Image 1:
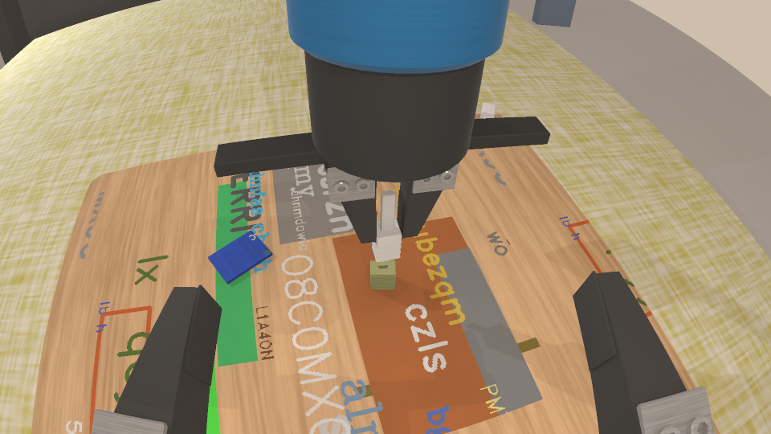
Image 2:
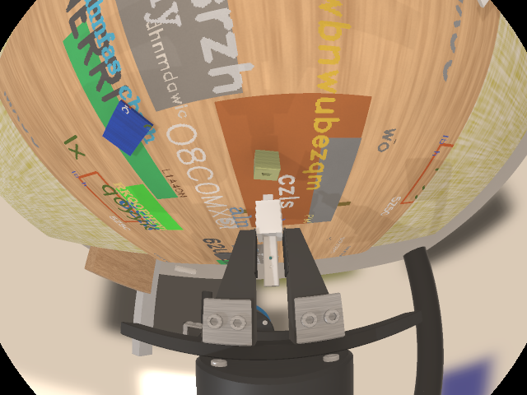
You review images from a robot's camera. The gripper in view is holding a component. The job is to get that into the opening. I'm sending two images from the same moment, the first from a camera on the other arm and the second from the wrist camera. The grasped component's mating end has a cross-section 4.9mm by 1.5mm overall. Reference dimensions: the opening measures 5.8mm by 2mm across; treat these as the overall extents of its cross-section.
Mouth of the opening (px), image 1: (383, 266)
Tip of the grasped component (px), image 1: (385, 260)
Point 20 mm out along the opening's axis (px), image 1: (384, 241)
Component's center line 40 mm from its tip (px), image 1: (388, 201)
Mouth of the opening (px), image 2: (266, 174)
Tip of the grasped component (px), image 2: (268, 195)
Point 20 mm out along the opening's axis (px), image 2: (268, 206)
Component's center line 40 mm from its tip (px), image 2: (271, 274)
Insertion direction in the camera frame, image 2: [-0.02, -0.81, 0.59]
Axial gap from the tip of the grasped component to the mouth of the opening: 0.0105 m
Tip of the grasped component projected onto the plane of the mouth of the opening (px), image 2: (267, 179)
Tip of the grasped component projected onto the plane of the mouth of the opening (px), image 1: (384, 272)
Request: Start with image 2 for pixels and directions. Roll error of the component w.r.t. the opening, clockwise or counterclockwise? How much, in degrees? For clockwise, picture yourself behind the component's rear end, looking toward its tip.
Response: Can't tell exactly from this view: probably between 3° clockwise and 28° counterclockwise. I'd look again from closer, or from another side.
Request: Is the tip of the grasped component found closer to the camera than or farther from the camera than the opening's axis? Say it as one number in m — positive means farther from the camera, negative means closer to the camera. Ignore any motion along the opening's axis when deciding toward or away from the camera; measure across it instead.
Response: 0.0039
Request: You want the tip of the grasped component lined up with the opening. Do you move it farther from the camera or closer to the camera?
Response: Closer
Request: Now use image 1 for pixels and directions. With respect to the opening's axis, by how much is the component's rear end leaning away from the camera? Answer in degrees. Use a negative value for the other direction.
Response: 0
